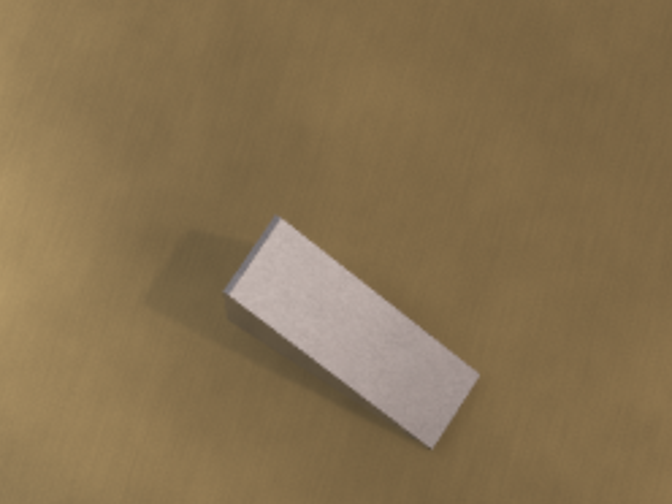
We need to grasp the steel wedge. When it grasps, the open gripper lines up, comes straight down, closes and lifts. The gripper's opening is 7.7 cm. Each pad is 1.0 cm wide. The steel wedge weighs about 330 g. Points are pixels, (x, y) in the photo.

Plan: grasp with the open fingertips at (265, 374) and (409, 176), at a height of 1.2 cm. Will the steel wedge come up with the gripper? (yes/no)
yes
